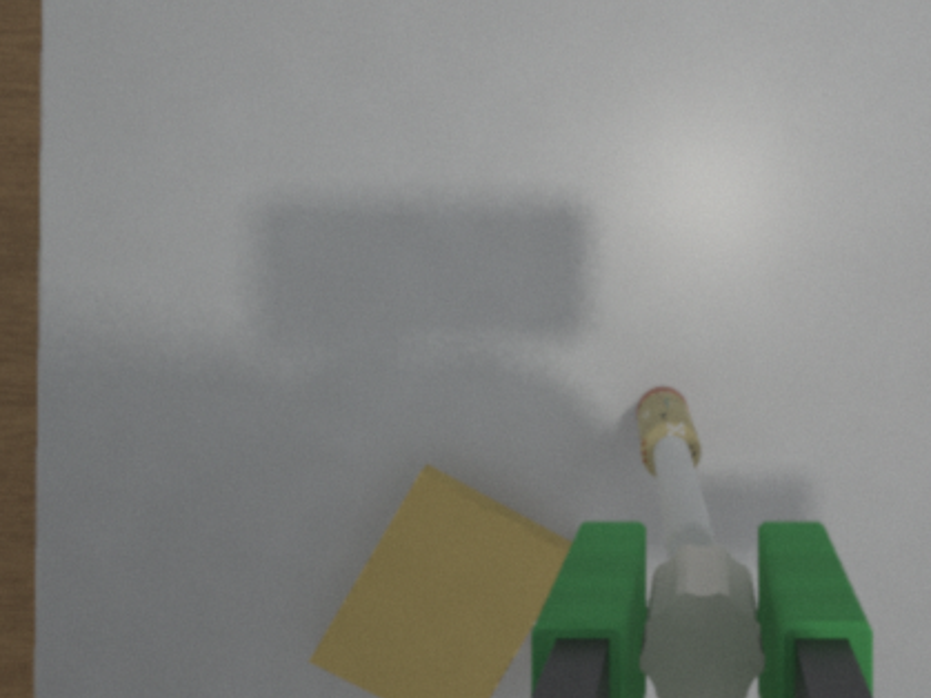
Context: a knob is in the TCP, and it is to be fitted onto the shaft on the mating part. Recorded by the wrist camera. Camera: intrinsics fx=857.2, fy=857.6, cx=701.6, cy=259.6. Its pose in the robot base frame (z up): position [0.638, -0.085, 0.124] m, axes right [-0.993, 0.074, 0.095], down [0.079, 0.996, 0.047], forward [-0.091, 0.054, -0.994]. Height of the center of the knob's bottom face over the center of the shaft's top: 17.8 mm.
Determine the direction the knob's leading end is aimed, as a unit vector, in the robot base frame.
[-0.09, 0.05, -0.99]
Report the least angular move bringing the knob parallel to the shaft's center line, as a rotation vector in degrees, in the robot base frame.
[-3, -5, 0]
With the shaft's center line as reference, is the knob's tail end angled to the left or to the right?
left
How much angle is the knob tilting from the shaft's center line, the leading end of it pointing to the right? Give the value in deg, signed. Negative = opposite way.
4.7
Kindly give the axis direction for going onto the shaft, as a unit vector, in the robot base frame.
[0.00, 0.00, -1.00]
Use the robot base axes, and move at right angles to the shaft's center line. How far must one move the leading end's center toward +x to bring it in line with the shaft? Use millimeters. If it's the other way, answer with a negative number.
0.0
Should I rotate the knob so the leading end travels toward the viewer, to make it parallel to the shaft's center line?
yes
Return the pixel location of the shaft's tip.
x=692, y=548
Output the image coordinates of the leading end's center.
x=702, y=596
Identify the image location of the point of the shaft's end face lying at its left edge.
x=671, y=553
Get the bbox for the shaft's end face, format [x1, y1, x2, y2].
[670, 527, 713, 569]
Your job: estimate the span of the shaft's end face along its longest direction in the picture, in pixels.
43
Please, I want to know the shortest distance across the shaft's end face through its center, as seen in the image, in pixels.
41
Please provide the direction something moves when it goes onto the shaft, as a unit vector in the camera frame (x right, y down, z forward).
[-0.09, -0.05, 0.99]
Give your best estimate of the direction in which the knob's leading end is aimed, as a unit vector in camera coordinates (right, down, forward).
[0.00, 0.00, 1.00]
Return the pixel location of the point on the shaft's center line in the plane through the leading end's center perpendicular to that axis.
x=702, y=595
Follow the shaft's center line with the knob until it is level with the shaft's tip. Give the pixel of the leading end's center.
x=691, y=548
